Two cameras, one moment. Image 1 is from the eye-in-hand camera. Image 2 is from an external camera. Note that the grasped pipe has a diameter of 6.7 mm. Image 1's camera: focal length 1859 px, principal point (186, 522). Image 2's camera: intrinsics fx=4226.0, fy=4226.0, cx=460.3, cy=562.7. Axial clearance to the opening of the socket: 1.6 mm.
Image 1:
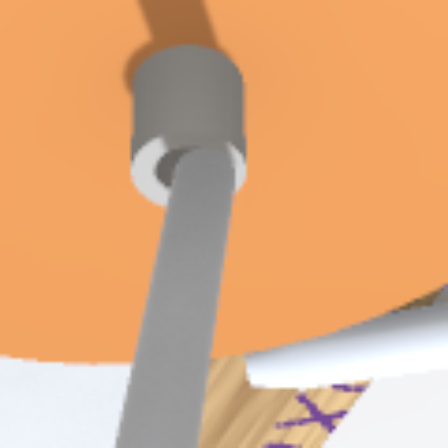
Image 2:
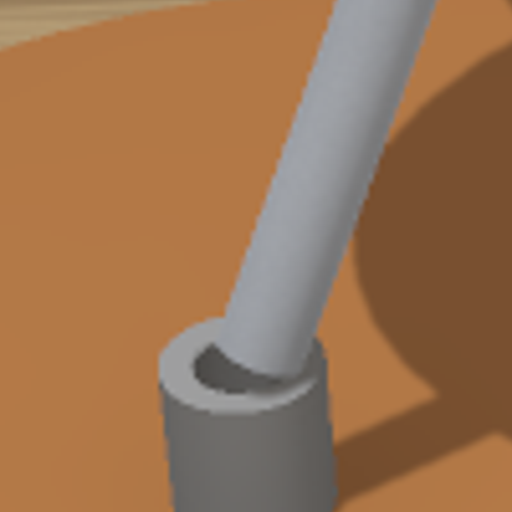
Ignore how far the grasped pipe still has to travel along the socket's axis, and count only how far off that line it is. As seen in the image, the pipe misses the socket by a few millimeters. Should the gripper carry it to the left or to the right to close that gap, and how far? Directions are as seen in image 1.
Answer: To the left, 1.7 mm
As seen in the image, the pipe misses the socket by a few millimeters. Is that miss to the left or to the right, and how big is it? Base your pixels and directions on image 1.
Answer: To the right, 1.7 mm
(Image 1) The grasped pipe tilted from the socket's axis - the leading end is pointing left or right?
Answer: Right
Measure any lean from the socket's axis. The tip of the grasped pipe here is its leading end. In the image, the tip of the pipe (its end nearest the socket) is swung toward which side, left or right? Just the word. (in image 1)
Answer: right
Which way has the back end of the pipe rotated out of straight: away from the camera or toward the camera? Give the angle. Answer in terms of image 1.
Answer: Toward the camera, 26°
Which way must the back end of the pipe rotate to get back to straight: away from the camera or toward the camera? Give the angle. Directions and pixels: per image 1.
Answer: Away from the camera, 26°
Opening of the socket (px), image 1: (188, 172)
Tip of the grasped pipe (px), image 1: (204, 177)
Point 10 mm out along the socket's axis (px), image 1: (189, 243)
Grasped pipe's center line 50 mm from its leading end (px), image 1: (164, 405)
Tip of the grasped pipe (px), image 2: (259, 354)
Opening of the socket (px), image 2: (241, 362)
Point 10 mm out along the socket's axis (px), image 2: (231, 250)
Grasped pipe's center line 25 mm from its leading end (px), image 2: (371, 44)
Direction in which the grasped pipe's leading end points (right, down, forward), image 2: [-0.34, 0.86, 0.39]
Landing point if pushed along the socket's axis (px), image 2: (260, 372)
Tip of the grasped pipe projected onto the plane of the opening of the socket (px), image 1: (204, 166)
